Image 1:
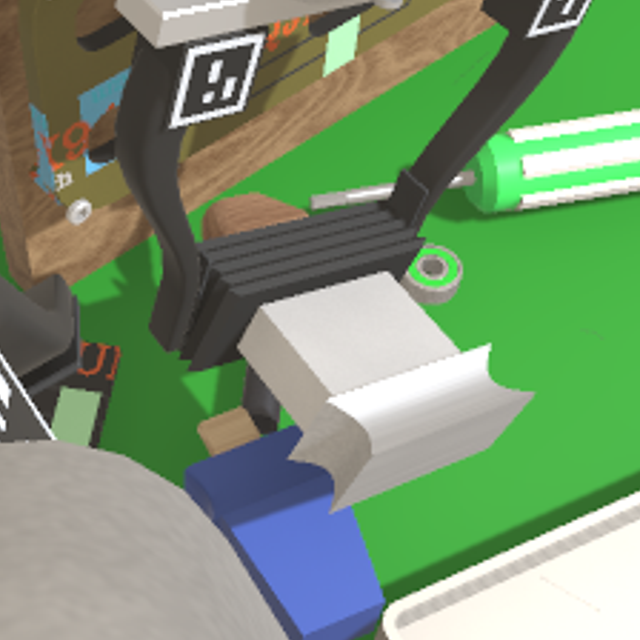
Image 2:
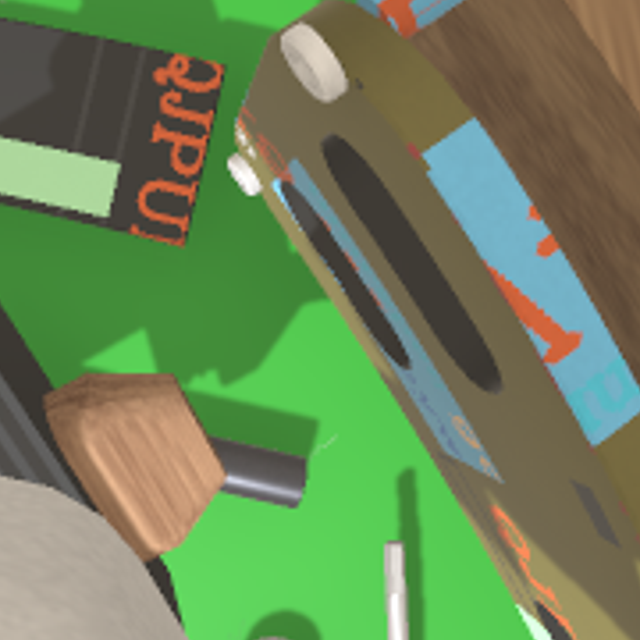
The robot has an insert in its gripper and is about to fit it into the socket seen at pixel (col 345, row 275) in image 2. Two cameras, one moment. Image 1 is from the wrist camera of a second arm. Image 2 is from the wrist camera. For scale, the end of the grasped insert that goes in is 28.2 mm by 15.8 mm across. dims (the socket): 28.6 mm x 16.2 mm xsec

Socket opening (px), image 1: (137, 120)
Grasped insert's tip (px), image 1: (231, 210)
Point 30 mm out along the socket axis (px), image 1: (219, 196)
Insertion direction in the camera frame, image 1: [-0.57, -0.65, 0.50]
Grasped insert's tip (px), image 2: (200, 425)
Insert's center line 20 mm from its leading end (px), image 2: (75, 490)
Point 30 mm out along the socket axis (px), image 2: (151, 409)
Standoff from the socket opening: 26.4 mm
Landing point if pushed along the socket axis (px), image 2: (355, 318)
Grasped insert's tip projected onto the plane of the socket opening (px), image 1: (160, 146)
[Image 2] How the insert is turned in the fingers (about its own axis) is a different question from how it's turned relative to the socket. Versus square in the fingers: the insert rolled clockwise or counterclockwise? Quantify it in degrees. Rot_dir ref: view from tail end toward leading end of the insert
Clockwise, 6 degrees
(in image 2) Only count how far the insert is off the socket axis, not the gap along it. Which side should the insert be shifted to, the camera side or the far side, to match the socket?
The camera side, 13.7 mm.
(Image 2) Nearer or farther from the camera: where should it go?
nearer
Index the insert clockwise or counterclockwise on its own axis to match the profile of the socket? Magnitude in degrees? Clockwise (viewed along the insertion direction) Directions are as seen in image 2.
Counterclockwise, 21 degrees
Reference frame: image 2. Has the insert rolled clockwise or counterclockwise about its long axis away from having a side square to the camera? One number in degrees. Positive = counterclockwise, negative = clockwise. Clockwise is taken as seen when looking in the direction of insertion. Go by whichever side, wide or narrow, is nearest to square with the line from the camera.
-28
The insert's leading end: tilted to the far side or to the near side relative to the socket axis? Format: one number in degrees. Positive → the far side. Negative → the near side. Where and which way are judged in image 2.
-1
